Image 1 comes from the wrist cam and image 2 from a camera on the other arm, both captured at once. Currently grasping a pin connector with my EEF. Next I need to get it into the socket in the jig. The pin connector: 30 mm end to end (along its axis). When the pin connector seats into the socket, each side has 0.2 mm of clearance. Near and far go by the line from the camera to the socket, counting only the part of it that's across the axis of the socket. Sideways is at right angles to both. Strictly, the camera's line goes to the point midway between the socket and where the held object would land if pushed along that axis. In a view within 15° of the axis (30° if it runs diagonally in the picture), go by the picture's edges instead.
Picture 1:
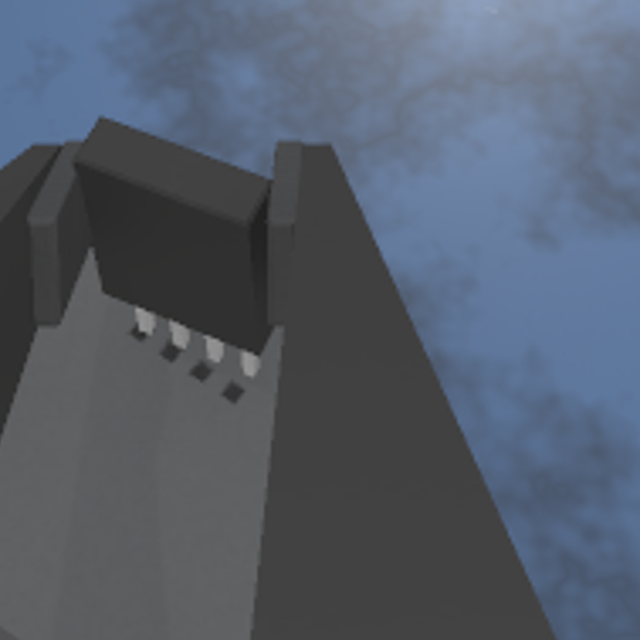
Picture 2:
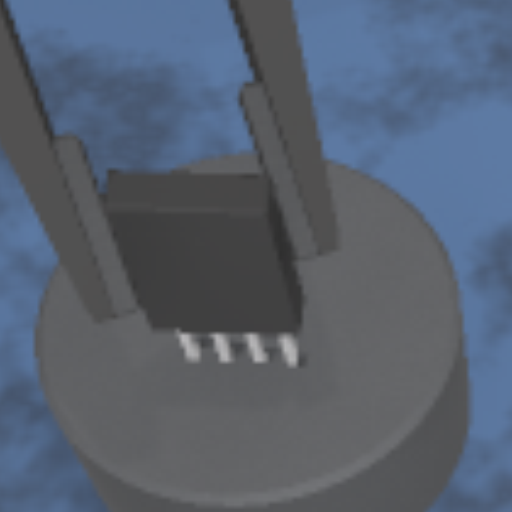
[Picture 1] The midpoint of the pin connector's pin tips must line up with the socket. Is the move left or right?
Left
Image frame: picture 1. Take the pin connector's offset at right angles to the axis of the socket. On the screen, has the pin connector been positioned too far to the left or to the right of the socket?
It has been positioned too far to the right.
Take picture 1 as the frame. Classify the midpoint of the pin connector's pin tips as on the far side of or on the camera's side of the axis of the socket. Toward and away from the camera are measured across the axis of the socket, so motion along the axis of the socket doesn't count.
Far side
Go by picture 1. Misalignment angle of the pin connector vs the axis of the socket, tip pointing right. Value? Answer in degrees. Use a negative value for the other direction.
0
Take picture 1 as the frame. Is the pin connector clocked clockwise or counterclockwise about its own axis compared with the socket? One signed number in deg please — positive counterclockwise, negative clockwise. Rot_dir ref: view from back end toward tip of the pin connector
+11
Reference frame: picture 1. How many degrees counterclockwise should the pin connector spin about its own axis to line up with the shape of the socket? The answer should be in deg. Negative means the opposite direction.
-11
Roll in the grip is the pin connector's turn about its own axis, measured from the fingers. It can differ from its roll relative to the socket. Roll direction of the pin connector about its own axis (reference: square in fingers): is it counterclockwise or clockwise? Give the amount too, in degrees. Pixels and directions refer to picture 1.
Clockwise, 23 degrees
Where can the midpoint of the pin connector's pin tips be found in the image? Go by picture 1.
(198, 348)
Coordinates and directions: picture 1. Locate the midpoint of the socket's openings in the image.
(186, 361)
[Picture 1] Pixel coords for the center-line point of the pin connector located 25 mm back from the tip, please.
(177, 202)
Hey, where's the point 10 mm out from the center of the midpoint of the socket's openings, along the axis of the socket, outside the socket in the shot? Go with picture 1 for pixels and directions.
(177, 308)
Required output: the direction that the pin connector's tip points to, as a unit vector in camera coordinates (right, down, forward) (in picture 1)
[0.00, 0.66, 0.75]
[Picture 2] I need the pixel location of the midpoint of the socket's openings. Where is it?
(252, 349)
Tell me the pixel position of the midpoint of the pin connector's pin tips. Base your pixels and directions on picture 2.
(243, 358)
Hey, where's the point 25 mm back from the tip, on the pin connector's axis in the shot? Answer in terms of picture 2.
(197, 221)
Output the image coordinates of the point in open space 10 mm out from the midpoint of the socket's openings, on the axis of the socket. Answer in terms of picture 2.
(235, 299)
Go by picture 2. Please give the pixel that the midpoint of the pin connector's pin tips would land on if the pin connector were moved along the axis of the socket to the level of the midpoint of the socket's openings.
(244, 360)
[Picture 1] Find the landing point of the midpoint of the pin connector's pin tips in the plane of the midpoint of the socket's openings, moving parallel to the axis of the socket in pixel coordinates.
(199, 351)
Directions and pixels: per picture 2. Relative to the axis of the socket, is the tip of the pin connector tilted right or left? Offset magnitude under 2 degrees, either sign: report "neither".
neither
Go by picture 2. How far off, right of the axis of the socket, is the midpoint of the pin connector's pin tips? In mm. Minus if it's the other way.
-1
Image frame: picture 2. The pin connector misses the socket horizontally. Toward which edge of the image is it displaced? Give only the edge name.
left
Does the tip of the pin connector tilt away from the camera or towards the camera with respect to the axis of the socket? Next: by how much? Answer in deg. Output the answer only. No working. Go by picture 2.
0 degrees
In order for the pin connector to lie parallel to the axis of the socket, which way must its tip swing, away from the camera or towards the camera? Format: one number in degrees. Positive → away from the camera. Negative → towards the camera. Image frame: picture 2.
0
